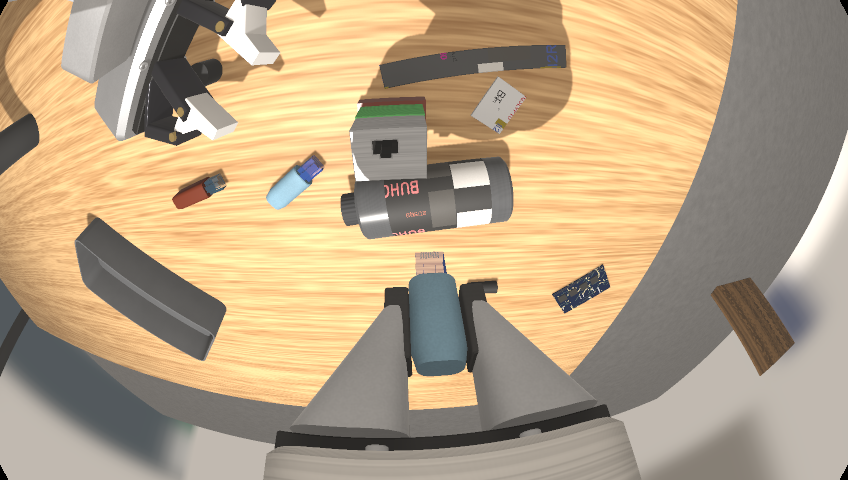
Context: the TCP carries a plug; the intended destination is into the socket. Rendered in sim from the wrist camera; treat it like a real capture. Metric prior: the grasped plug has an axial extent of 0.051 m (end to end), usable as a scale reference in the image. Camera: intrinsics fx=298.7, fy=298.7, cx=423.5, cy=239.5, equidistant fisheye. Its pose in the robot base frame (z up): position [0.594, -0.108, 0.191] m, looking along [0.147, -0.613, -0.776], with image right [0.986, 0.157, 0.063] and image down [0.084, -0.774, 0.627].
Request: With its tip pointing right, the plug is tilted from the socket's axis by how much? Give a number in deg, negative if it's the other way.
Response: 0
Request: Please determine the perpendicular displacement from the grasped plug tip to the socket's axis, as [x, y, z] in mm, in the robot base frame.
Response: [-22.8, 30.2, 0.0]
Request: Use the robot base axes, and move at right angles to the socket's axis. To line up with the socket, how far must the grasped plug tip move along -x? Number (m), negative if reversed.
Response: +0.0228
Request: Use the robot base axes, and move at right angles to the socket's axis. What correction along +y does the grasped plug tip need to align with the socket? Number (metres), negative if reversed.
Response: +0.0302
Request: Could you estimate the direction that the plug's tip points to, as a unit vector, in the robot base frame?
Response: [0.00, 0.00, -1.00]
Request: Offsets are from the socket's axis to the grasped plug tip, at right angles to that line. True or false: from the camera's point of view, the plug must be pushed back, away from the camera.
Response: False
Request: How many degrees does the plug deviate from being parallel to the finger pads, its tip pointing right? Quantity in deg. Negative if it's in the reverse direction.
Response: 0
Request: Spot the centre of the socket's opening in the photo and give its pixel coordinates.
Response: x=385, y=146
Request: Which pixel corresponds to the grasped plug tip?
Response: x=429, y=257
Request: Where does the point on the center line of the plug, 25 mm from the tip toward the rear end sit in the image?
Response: x=434, y=304
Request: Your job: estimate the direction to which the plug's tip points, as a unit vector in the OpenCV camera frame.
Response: [-0.06, -0.63, 0.78]
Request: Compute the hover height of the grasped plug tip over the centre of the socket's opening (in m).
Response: 0.0406 m
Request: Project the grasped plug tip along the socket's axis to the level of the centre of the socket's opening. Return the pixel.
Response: x=423, y=205
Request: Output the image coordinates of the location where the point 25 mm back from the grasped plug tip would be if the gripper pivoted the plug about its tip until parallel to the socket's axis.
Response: x=434, y=304
